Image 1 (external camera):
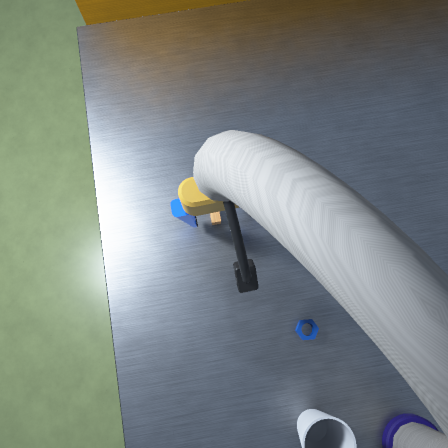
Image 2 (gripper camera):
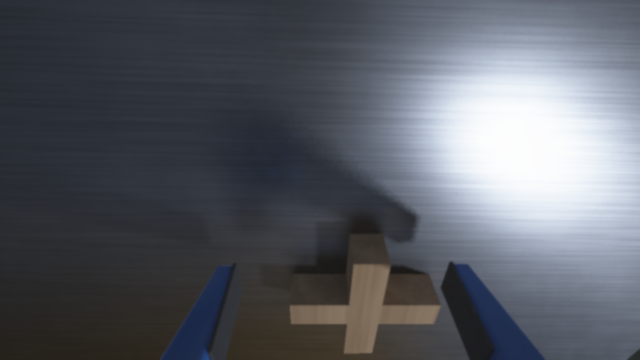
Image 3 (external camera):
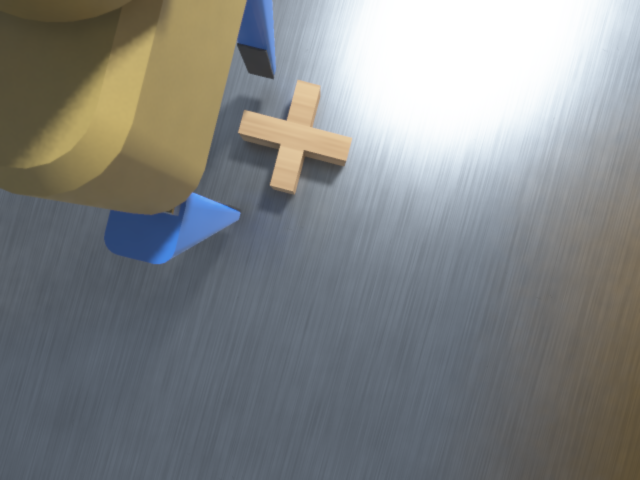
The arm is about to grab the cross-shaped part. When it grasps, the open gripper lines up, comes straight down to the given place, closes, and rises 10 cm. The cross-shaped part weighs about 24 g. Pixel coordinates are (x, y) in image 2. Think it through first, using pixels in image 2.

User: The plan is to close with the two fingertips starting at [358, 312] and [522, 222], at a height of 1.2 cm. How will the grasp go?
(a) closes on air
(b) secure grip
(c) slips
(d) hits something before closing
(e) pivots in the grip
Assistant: Way in: a finger hits the cross-shaped part at [368, 330].
Answer: d
